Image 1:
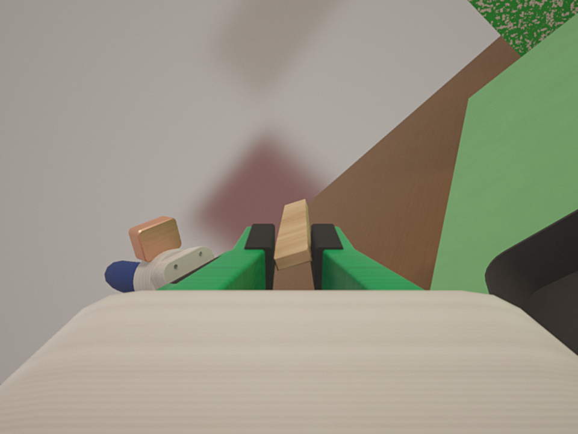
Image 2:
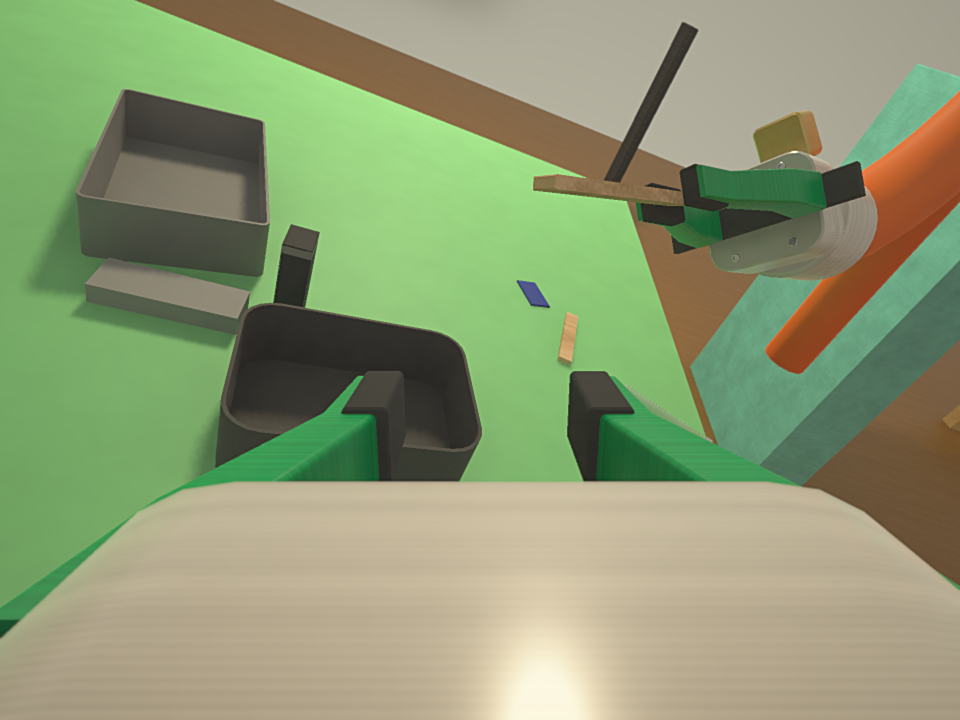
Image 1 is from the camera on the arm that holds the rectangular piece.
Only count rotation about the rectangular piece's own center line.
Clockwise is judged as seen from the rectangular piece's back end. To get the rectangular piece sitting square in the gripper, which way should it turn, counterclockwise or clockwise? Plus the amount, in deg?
18 deg clockwise

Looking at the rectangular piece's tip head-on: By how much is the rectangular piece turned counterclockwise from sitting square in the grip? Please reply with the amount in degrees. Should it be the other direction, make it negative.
-18
